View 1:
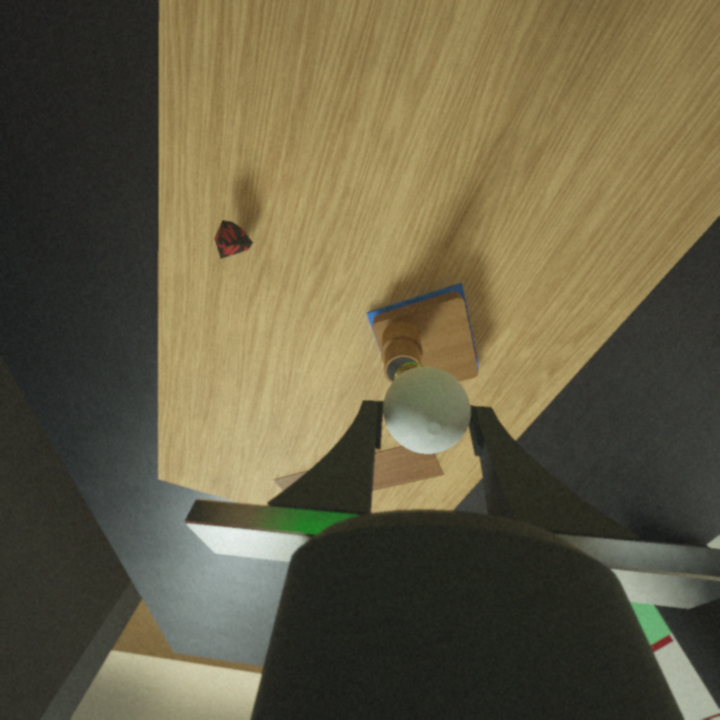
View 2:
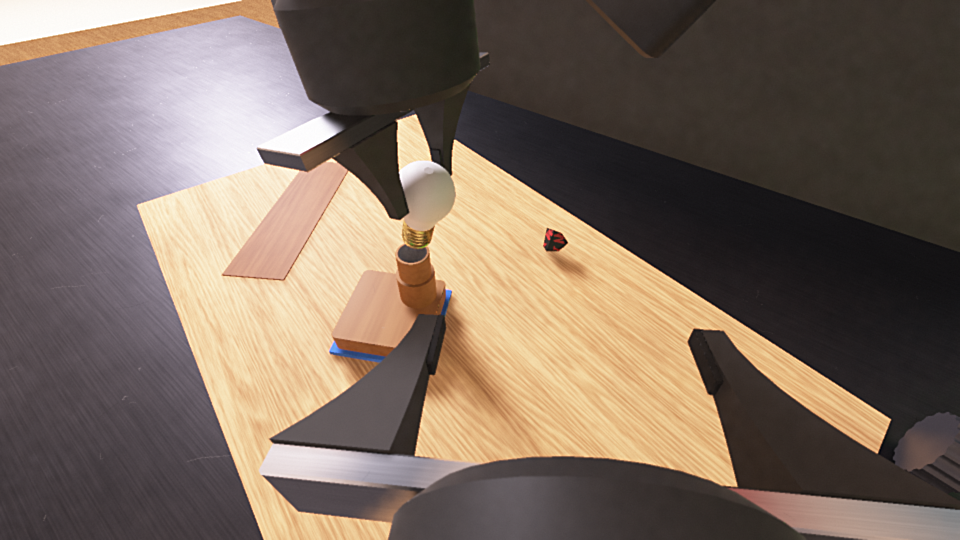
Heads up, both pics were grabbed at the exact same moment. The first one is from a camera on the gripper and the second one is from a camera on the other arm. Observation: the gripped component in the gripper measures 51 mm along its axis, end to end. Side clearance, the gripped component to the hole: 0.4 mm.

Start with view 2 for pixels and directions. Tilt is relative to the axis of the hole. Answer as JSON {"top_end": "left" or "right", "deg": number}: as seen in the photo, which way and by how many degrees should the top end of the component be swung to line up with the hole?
{"top_end": "left", "deg": 10}
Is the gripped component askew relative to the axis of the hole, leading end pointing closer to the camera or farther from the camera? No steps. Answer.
Farther
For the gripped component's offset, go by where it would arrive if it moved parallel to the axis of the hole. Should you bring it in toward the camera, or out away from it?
Out away from it
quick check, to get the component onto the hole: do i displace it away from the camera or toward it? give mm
away from the camera, 7.0 mm
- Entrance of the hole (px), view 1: [403, 371]
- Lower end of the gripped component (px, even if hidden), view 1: [411, 378]
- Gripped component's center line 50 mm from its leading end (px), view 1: [433, 427]
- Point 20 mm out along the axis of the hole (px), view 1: [404, 393]
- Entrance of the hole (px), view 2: [412, 252]
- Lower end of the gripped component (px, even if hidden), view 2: [416, 237]
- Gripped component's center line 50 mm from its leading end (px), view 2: [428, 171]
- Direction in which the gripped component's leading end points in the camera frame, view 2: [-0.25, 0.52, 0.81]
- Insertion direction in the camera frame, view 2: [-0.03, 0.68, 0.73]
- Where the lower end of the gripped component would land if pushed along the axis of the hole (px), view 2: [419, 259]
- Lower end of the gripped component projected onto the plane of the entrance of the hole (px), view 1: [409, 359]
